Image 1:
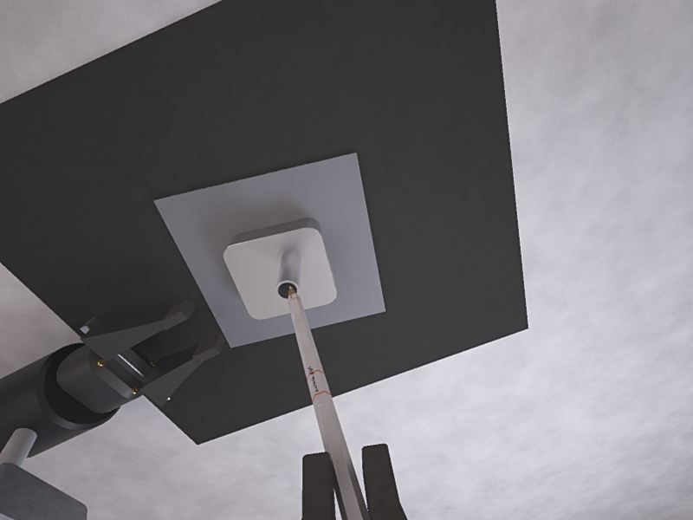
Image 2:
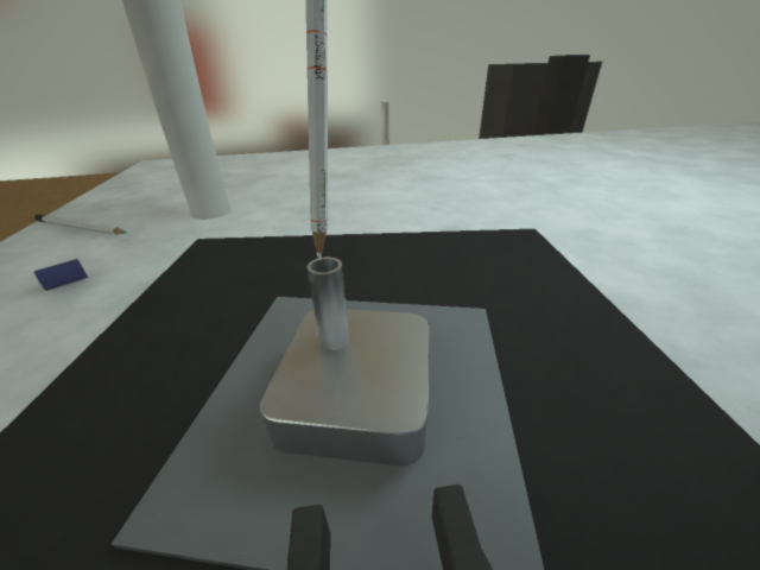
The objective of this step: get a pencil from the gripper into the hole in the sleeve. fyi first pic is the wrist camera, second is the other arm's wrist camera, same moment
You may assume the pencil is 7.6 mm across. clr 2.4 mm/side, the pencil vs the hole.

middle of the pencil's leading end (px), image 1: (290, 287)
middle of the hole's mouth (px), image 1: (287, 290)
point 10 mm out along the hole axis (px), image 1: (286, 299)
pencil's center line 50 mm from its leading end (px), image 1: (305, 339)
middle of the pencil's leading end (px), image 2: (319, 259)
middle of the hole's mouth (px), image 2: (324, 265)
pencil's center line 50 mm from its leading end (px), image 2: (318, 139)
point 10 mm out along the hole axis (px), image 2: (322, 245)
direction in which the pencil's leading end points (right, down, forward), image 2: [-0.06, 0.93, 0.38]
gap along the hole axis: 1.2 mm
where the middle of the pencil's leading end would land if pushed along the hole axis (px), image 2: (319, 262)
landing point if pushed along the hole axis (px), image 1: (290, 286)
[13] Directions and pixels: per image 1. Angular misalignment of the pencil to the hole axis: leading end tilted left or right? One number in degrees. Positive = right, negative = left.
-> -12
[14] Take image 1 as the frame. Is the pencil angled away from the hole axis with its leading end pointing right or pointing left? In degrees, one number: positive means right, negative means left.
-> -12
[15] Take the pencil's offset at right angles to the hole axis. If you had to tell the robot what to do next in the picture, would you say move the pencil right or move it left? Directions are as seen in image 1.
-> I'd say move it left.
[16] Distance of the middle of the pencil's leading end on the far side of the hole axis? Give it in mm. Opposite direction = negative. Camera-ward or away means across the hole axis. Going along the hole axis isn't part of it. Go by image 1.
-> -3.8
